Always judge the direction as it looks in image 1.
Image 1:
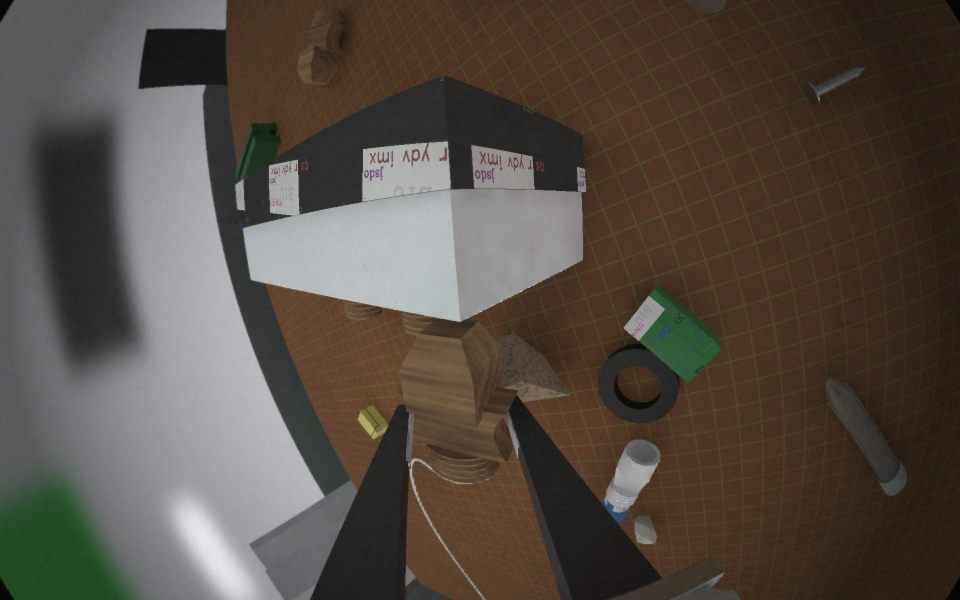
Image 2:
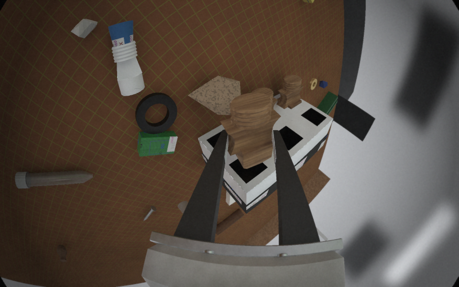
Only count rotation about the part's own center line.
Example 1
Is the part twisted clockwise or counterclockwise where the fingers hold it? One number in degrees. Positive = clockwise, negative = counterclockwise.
28

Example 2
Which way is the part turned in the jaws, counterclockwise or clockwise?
clockwise

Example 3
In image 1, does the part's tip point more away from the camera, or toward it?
toward
